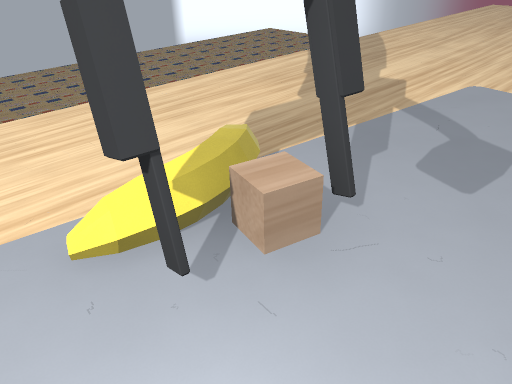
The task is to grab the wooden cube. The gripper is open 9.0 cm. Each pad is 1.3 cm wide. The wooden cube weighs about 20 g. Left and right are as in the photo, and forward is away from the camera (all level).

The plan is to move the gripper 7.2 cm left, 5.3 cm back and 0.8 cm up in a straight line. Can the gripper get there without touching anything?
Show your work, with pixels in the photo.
Path of the gripper's tip: (271, 228) to (62, 300)
Height above the table: 1.3 cm to 2.1 cm
After 1.6 cm, a finger hits the wooden cube at (304, 164).
Answer: No.
